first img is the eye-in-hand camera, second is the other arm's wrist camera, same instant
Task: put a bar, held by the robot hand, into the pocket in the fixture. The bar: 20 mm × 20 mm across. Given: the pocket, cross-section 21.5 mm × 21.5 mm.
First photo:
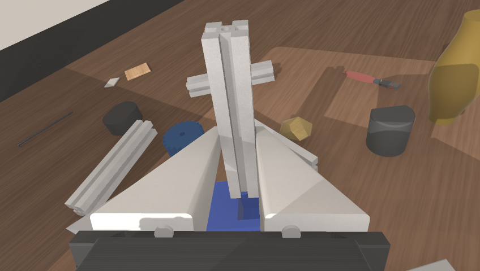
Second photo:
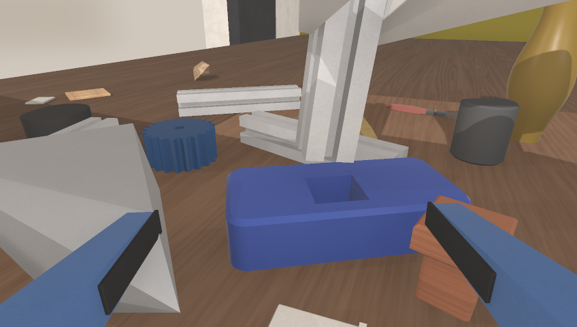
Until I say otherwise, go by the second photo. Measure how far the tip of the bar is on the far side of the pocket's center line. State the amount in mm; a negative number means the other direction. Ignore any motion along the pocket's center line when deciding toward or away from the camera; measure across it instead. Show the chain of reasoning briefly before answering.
The second photo: tip at (322, 152), pocket at (335, 188)
The first photo: tip at (244, 186), pocket at (252, 206)
Let g be the gap along the axis, d the offset away from the second photo's camera, and s the offset to the right in the second photo
s ≈ -5.9 mm
In the second photo it looks 14.5 mm out along the axis: 0.88 g + 0.48 d + 0.01 s = 14.5
In the first photo it looks -0.7 mm across the axis (right is positive): 0.55 d + 0.84 s = -0.7
Solving: g = 12.3 mm, d = 7.7 mm
Answer: 7.7

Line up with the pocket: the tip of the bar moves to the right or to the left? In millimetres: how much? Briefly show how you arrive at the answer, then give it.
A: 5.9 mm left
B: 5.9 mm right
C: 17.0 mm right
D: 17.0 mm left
Tip at (322, 152), pocket at (335, 188)
Gap along the axis ≈ 12.3 mm
Pushed straight in, it lands at (321, 178)
Its miss has a component of 14.1 px to the left
Scale that way ≈ 2.37 px/mm
Offset = 14.1 / 2.37 = 5.9 mm
Answer: B

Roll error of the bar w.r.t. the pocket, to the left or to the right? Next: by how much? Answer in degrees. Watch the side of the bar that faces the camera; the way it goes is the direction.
Right, 1°

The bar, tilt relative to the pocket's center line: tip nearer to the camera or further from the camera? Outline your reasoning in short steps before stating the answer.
If it were straight, the bar would be seen about 67° from end-on
It's seen about 71° from end-on
Its top leans 71 - 67 = 4° further from the camera, so its tip points nearer to the camera
Answer: Nearer
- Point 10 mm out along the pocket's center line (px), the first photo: (249, 198)
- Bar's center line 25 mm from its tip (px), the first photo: (242, 164)
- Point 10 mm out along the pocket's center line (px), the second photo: (336, 166)
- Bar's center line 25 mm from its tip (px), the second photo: (332, 93)
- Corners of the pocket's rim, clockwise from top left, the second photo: (304, 178), (351, 174), (369, 199), (315, 203)
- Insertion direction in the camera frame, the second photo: [0.00, 0.91, 0.42]
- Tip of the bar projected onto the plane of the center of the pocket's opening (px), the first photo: (247, 195)

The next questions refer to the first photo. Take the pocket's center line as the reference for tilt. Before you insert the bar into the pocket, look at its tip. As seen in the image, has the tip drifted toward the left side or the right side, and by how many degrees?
The left side, 7 degrees

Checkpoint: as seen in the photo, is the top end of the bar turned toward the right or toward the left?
right
